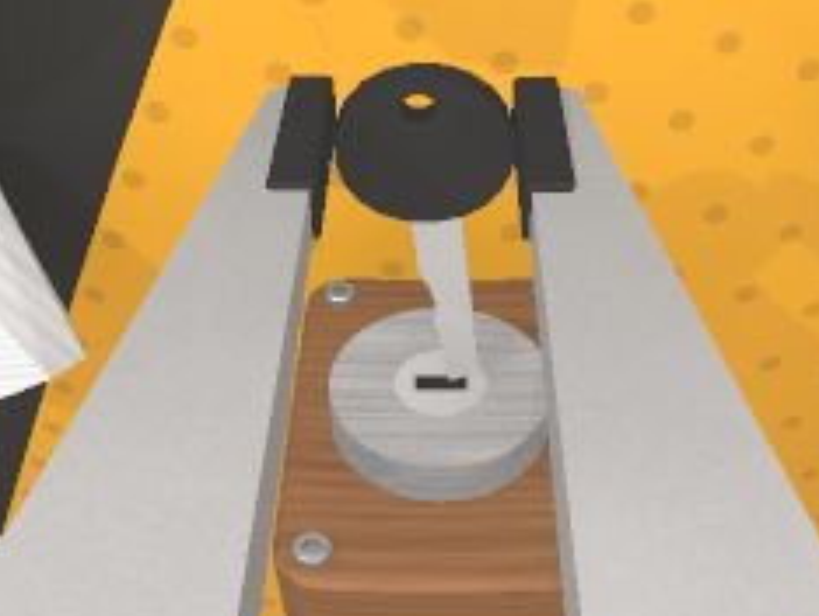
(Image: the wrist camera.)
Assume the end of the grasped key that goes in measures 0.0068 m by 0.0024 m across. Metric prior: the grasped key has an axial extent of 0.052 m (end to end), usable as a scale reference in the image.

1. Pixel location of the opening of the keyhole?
(440, 382)
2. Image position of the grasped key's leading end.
(455, 373)
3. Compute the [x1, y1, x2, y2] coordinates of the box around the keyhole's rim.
[414, 375, 466, 389]
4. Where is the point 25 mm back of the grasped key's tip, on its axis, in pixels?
(437, 244)
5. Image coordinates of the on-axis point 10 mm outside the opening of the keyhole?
(440, 335)
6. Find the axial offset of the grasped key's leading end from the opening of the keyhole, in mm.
0
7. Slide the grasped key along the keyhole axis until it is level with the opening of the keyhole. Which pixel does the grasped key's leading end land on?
(455, 374)
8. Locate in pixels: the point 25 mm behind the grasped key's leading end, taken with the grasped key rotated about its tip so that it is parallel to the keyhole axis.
(457, 245)
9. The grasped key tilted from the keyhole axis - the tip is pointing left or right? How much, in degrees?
6° right
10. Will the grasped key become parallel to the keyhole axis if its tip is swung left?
yes
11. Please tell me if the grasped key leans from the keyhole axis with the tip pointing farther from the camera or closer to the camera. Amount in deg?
1° closer
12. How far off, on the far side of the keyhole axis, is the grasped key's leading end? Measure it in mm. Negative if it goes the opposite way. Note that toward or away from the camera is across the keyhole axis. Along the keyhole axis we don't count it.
+2
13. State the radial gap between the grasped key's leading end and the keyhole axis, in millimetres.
3
